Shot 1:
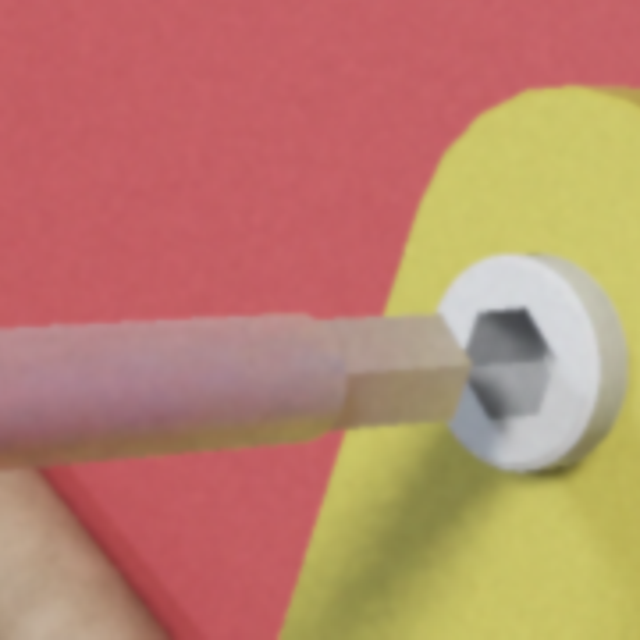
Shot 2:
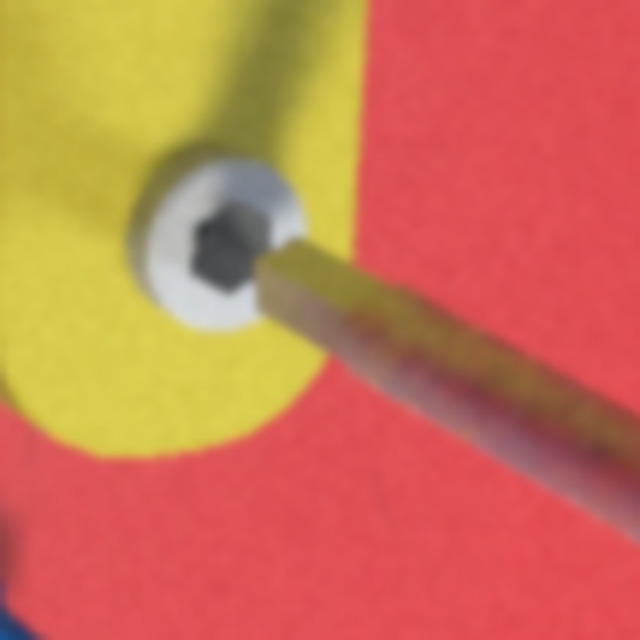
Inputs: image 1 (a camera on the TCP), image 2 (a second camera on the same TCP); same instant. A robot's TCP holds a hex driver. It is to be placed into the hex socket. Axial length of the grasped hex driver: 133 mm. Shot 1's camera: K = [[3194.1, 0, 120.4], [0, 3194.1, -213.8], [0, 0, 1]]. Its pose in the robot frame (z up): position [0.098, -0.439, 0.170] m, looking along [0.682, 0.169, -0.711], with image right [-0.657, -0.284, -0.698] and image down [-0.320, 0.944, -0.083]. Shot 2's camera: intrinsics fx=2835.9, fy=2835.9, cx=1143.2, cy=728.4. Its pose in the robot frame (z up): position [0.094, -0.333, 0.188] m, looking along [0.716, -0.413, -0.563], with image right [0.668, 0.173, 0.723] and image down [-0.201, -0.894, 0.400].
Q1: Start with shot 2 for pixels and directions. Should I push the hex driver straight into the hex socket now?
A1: Yes. It's lined up and straight, so guide it straight in.
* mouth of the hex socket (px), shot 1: (507, 363)
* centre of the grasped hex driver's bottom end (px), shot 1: (428, 368)
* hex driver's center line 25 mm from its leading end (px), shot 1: (78, 394)
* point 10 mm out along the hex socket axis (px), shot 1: (384, 372)
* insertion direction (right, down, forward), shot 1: [0.70, 0.08, 0.71]
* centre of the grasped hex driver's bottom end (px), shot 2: (290, 280)
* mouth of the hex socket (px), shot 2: (232, 247)
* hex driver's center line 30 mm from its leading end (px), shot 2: (593, 451)
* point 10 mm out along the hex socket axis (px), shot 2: (322, 298)
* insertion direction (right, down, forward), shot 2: [-0.72, -0.40, 0.56]
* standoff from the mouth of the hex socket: 6.5 mm
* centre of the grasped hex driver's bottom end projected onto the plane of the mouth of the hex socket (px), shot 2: (232, 247)
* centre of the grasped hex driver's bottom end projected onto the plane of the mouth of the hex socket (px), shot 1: (507, 362)

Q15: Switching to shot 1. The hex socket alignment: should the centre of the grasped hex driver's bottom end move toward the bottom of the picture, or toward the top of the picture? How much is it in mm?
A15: 0.0 mm

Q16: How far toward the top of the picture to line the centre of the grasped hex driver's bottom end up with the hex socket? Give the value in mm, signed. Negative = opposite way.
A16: 0.0
